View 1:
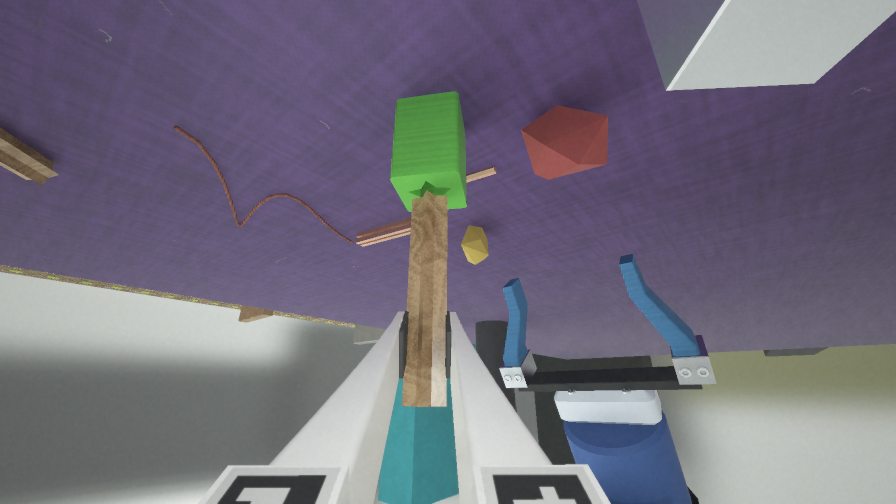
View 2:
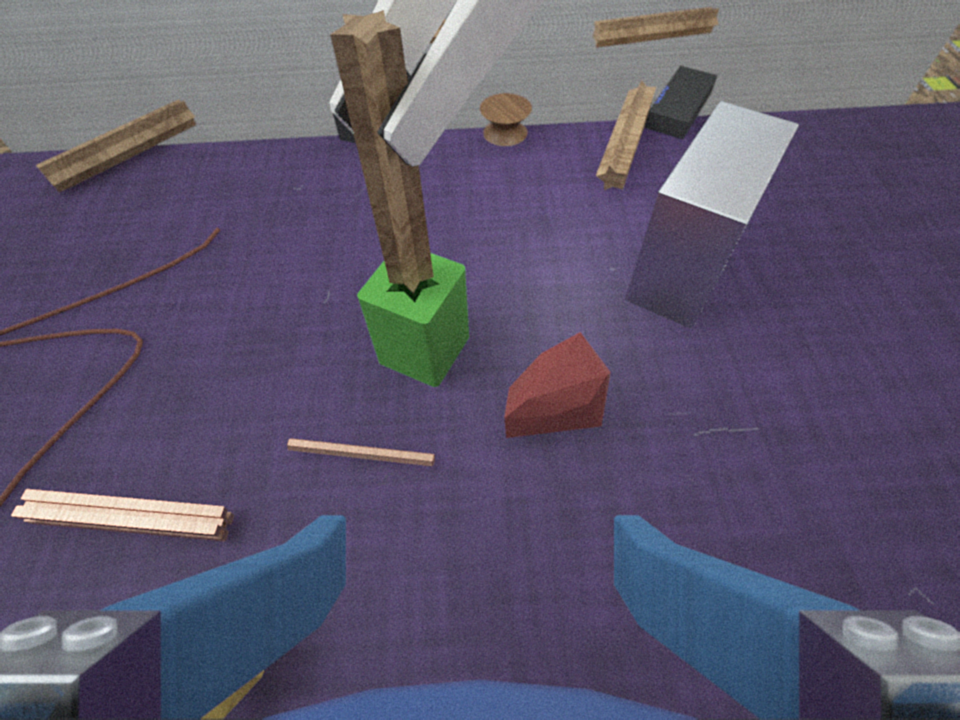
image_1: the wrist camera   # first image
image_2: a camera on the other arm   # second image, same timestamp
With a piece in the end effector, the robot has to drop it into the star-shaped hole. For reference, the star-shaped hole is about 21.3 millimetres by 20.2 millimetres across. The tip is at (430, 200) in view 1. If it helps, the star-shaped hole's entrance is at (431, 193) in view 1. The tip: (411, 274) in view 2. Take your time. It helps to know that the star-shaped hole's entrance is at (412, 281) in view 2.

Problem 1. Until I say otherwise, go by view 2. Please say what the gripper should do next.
It's lined up and straight, so guide it straight in.
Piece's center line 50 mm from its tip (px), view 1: (428, 303)
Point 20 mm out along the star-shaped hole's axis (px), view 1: (430, 231)
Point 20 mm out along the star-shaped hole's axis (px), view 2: (405, 243)
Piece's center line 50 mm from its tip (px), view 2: (390, 163)
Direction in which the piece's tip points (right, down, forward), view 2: [0.02, 0.55, 0.83]
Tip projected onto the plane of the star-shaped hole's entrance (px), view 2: (412, 281)
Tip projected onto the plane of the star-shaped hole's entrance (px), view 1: (431, 193)
